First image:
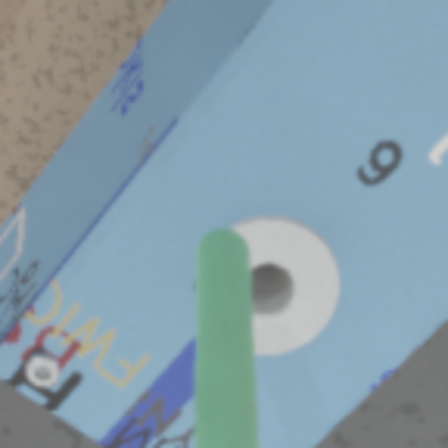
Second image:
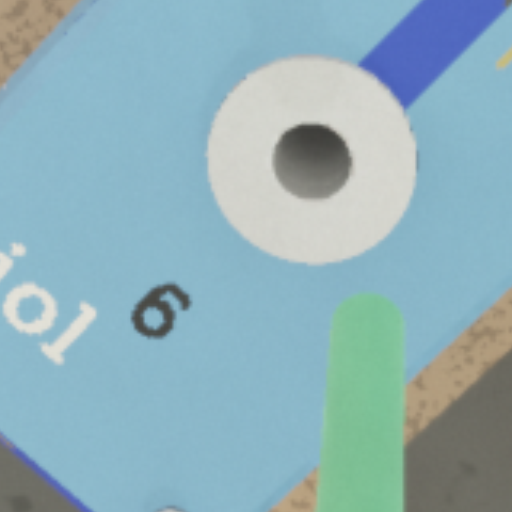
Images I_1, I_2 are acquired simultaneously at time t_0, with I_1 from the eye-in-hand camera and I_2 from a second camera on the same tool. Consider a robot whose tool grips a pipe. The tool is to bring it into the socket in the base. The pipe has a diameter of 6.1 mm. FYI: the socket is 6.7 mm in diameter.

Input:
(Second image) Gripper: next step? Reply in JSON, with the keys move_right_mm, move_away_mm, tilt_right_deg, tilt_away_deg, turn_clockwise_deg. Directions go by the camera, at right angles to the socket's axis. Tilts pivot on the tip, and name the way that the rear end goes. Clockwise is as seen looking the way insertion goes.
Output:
{"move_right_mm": -7.4, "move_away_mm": -9.2, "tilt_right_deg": -3, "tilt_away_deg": -2, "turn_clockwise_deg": 0}
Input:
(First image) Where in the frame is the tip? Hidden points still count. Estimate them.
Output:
x=223, y=255
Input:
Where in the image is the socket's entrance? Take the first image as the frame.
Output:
x=267, y=290
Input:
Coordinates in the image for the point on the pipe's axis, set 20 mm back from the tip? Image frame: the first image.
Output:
x=225, y=350
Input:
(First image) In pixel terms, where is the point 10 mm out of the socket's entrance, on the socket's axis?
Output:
x=273, y=336
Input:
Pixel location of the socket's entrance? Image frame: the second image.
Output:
x=311, y=163
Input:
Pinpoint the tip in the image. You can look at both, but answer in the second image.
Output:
x=367, y=327
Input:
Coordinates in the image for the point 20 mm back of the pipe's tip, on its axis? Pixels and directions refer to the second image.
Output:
x=363, y=433
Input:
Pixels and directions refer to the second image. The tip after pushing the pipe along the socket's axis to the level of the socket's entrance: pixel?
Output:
x=374, y=284
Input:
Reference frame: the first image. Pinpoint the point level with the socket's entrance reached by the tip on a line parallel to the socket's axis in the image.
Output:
x=218, y=209
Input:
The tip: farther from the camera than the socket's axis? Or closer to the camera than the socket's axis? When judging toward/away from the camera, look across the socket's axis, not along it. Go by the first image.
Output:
Closer
